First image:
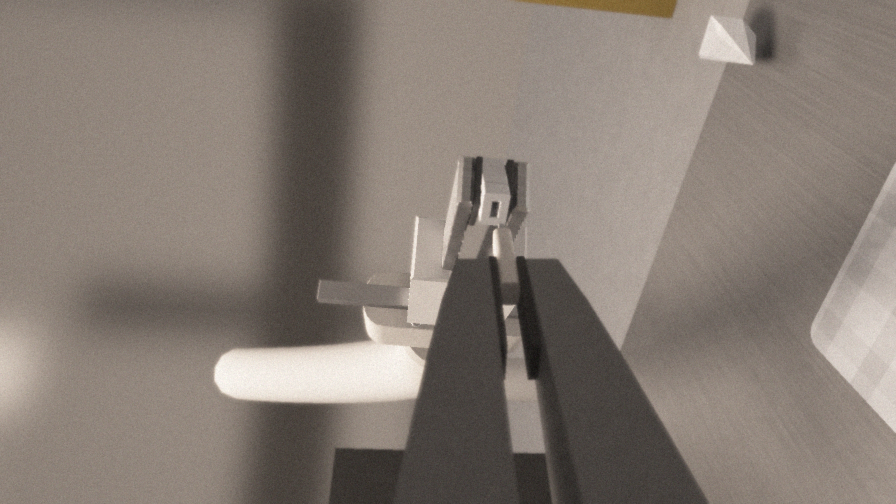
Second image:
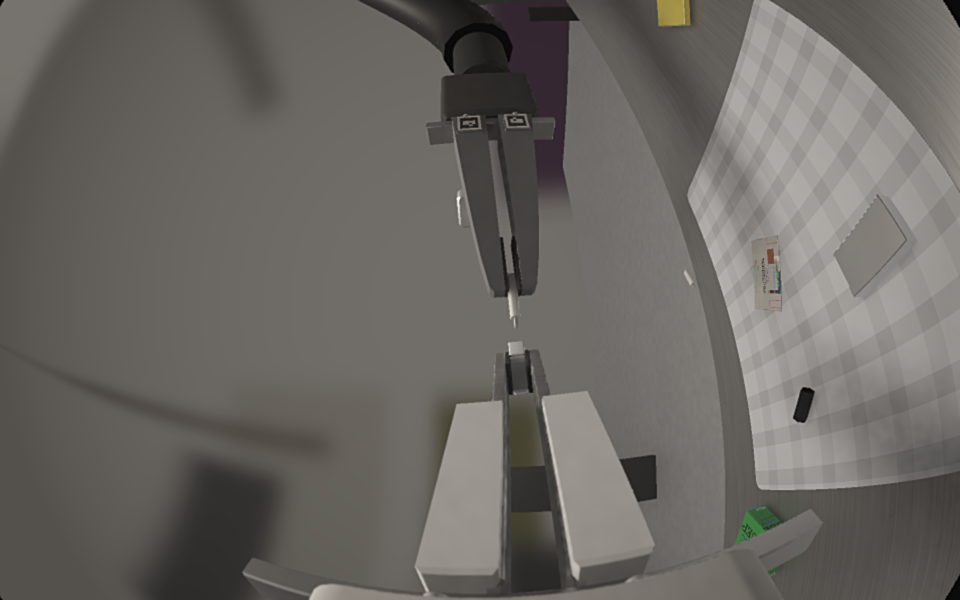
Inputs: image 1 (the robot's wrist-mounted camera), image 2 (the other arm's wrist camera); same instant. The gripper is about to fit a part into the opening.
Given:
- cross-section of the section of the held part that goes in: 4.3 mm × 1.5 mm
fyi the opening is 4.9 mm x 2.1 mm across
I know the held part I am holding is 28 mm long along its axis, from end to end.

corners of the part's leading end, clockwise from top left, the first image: x=498, y=223, x=502, y=223, x=502, y=233, x=498, y=233
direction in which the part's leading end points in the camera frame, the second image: [0.06, 0.92, -0.39]
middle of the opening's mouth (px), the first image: x=494, y=209
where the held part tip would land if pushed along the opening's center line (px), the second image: x=518, y=343
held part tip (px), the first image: x=500, y=228
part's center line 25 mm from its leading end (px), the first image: x=508, y=285

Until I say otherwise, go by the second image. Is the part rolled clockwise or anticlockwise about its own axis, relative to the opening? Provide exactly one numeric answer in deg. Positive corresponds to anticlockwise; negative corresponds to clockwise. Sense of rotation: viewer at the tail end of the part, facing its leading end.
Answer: 6

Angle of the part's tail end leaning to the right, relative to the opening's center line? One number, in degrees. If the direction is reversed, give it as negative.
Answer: 0
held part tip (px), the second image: x=516, y=327
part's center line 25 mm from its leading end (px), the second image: x=511, y=281
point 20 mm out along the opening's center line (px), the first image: x=500, y=249

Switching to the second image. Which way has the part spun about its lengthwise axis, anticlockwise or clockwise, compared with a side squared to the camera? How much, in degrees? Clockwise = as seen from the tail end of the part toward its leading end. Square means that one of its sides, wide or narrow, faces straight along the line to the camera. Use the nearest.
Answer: Can't tell exactly from this view: probably between 4 degrees clockwise and 49 degrees anticlockwise. A closer look or another angle would help.
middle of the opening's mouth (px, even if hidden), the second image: x=516, y=344
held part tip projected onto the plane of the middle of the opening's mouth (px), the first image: x=498, y=212
